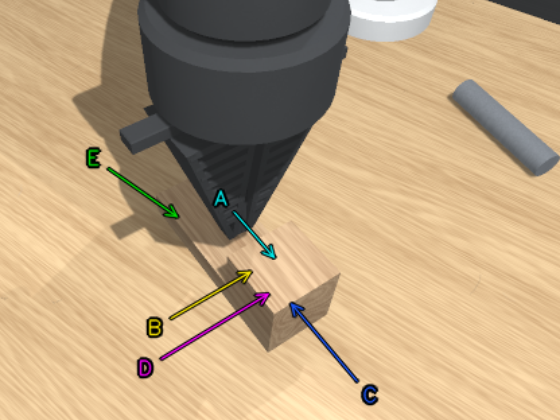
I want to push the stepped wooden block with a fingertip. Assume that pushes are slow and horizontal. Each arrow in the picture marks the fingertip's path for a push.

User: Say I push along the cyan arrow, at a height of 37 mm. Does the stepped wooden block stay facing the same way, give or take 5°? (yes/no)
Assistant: yes
